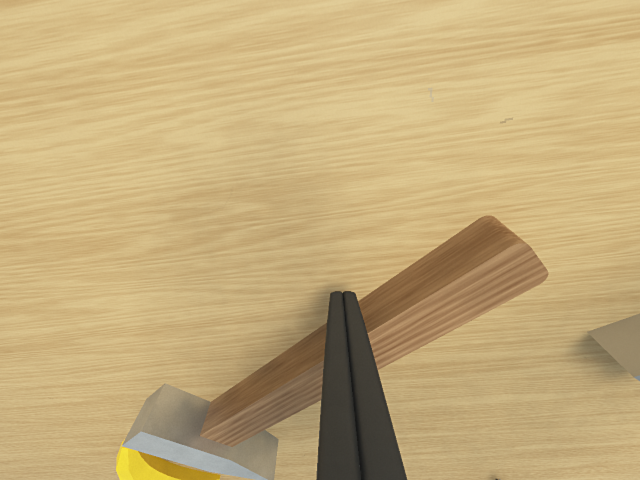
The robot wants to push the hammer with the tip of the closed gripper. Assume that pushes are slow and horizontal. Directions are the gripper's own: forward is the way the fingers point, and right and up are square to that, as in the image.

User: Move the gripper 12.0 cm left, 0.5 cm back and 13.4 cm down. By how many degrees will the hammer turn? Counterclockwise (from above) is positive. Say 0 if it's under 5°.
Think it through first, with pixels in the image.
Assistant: The push goes from [342, 298] to [180, 426].
In the image, it goes mostly left.
The center of mass is at [215, 427]. Projected to the push's height, it's at [217, 420].
The push's line passes above the center of mass.
Pushing left, above the center of mass, turns it counterclockwise.
Answer: 28

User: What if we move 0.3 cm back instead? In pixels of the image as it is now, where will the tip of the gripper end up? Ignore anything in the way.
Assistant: [342, 304]

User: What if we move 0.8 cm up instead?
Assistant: [342, 286]
